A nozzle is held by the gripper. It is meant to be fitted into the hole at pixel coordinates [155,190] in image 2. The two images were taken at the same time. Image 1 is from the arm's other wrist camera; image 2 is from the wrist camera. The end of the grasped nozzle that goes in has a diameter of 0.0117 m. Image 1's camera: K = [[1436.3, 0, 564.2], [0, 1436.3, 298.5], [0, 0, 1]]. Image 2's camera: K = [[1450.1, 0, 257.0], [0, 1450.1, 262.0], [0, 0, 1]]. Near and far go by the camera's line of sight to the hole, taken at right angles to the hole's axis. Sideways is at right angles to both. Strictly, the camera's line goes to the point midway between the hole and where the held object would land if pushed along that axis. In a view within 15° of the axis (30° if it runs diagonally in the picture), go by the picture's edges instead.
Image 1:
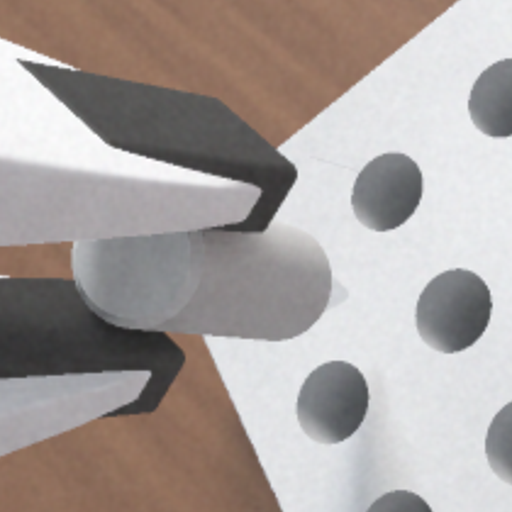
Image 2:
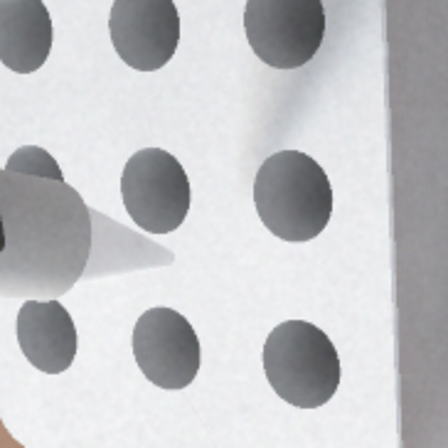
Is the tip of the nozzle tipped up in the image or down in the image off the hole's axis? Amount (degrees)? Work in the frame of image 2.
down, 16.4 degrees
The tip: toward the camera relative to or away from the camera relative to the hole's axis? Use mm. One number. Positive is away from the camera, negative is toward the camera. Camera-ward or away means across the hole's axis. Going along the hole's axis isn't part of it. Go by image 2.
-7.6
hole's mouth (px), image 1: x=453, y=310
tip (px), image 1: x=340, y=294
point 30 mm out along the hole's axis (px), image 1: x=336, y=252
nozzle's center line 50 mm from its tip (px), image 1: x=166, y=261
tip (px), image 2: x=167, y=258
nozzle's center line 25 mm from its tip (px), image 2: x=27, y=237
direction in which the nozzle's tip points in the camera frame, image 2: [0.61, 0.09, 0.79]
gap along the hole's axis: 10.6 mm
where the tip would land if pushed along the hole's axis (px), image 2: x=214, y=243
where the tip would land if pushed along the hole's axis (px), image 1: x=380, y=312
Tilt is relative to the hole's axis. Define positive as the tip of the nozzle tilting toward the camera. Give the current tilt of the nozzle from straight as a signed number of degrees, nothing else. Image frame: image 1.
-15.7
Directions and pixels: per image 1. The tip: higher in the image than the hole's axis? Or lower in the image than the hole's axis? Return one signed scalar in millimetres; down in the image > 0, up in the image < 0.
4.6
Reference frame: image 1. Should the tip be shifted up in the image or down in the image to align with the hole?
up
